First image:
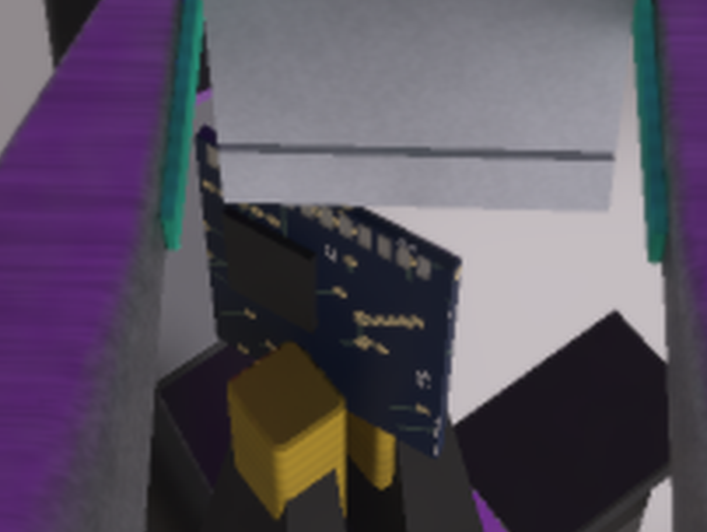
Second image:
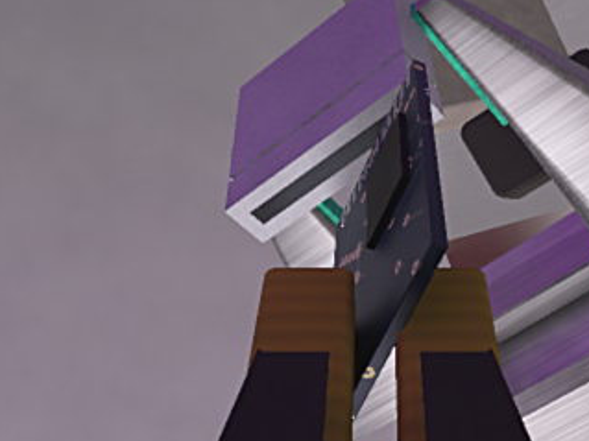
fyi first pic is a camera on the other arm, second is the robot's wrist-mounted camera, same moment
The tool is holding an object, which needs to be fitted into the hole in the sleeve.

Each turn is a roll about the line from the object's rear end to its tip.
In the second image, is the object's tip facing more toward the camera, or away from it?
Away
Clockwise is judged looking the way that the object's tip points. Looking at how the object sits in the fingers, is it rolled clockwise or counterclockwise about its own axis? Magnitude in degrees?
22° clockwise
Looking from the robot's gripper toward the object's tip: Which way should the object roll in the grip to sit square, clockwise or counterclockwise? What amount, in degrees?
22° counterclockwise
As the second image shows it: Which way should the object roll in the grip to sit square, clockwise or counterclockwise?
Counterclockwise
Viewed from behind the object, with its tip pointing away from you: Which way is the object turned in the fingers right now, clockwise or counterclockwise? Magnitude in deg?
22° clockwise
